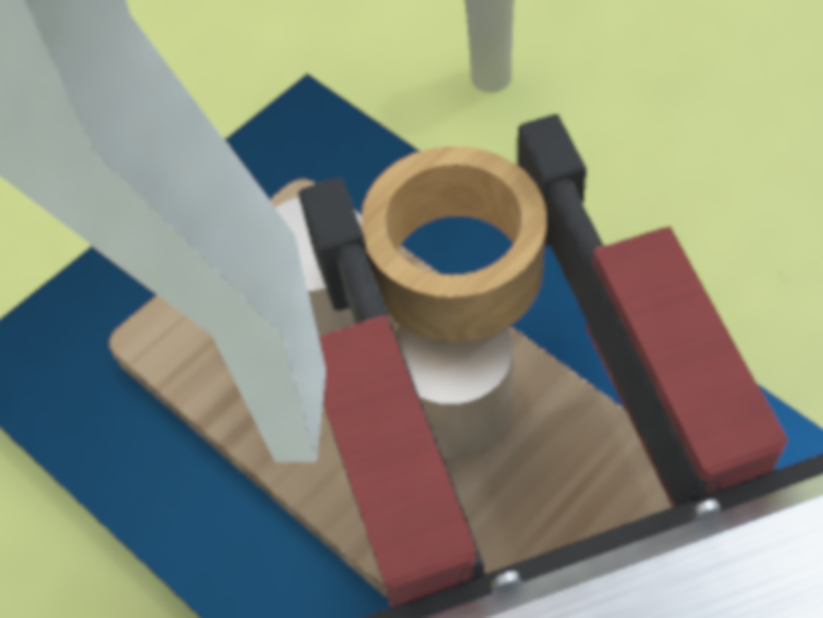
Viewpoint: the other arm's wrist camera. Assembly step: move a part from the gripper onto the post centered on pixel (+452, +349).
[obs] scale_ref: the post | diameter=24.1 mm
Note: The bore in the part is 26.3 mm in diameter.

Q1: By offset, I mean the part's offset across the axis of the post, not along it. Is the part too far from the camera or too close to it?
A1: Too far from the camera, by 19.1 mm.

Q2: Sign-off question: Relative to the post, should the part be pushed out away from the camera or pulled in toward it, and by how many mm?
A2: In toward the camera, 19.1 mm

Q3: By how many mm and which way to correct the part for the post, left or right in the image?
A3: 2.3 mm left

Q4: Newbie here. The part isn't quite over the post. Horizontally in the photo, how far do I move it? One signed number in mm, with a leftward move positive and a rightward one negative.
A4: +2.3 mm
